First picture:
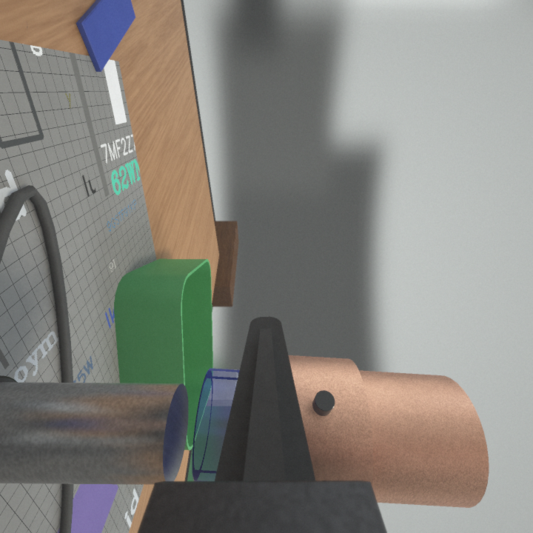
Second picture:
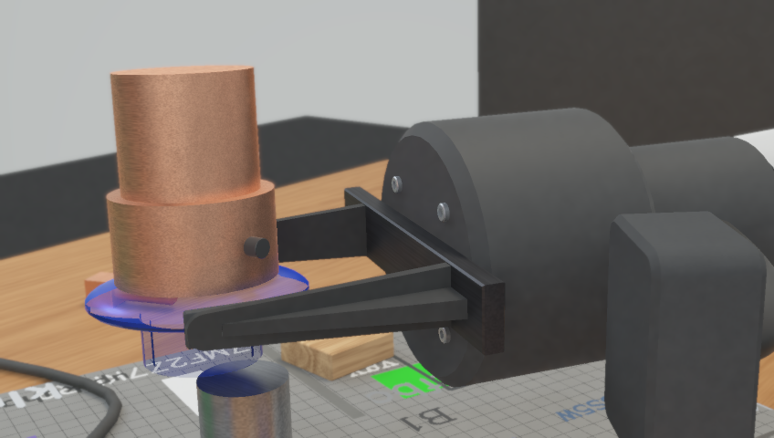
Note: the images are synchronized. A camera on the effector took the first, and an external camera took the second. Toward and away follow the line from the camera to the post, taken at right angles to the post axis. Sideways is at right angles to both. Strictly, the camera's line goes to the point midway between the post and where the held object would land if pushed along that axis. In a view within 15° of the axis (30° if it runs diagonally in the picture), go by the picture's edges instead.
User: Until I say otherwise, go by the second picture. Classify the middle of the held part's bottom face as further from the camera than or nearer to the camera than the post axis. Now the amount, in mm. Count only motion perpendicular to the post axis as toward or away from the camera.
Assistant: Further, 3.8 mm
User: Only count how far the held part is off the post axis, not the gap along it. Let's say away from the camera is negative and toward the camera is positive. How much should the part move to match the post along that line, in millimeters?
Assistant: +3.8 mm
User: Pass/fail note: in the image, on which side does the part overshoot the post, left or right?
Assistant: Left
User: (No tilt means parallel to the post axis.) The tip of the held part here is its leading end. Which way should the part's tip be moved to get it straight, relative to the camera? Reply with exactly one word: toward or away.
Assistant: away
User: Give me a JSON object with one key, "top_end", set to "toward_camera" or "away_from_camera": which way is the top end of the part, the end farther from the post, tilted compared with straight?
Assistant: {"top_end": "away_from_camera"}
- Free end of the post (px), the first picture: (177, 430)
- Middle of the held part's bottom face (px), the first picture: (203, 421)
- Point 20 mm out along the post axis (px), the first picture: (250, 431)
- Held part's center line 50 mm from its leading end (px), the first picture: (365, 430)
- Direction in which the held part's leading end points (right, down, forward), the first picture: [-1.00, -0.06, -0.01]
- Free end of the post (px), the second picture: (242, 377)
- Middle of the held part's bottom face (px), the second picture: (203, 357)
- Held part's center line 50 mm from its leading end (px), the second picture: (190, 170)
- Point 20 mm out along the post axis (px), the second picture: (238, 306)
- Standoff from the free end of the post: 5.3 mm
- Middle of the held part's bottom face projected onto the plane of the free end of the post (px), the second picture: (205, 375)
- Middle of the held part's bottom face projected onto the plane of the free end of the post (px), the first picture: (186, 421)
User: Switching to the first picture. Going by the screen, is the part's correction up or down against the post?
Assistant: The correction is down on the screen.
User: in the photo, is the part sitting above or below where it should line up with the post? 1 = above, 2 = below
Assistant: 1
